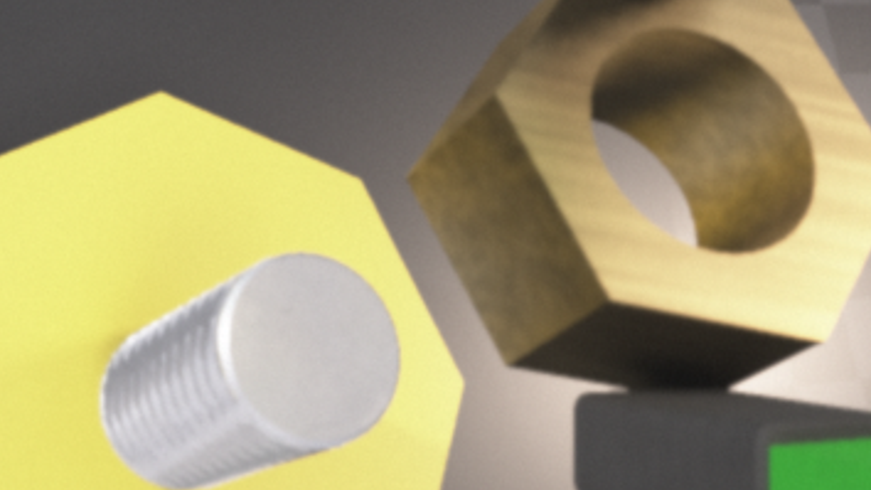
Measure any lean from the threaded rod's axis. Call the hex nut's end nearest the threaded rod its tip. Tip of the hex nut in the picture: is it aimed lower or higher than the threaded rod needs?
lower
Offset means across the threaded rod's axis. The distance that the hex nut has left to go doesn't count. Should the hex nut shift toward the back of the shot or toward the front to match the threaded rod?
Toward the front
